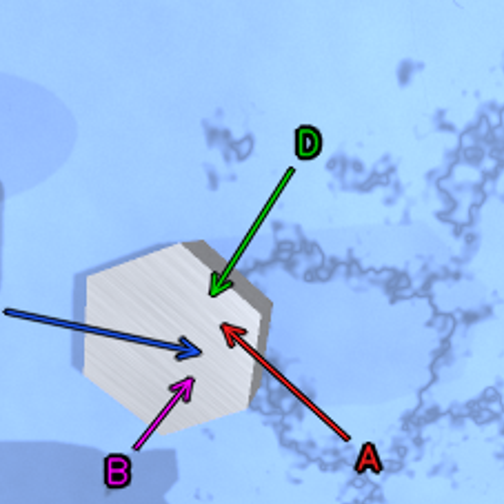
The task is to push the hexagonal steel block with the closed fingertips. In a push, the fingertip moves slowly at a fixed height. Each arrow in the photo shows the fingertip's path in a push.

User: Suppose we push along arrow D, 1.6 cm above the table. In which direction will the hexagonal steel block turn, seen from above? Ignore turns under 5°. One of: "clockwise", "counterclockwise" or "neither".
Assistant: neither
